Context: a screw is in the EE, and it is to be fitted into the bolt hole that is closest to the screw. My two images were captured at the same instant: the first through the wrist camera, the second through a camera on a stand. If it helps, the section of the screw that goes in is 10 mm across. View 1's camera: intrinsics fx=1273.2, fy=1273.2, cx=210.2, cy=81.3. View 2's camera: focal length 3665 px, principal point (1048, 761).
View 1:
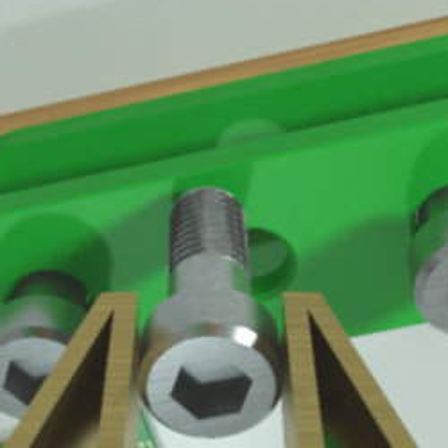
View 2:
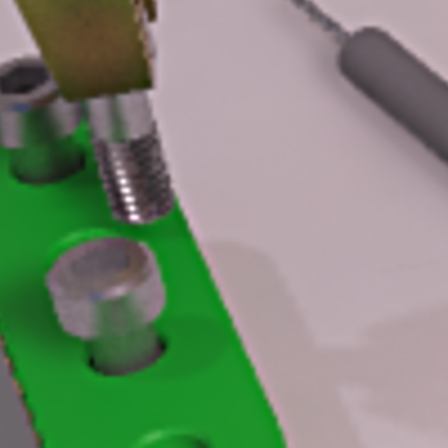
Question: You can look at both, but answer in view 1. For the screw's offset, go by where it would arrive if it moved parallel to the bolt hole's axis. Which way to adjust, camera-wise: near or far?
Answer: Far.
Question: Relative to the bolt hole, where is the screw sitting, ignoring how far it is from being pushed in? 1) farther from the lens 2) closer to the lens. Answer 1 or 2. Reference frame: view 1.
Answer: 2
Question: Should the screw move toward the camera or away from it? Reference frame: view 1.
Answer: away
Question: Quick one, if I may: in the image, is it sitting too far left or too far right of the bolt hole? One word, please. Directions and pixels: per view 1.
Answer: left
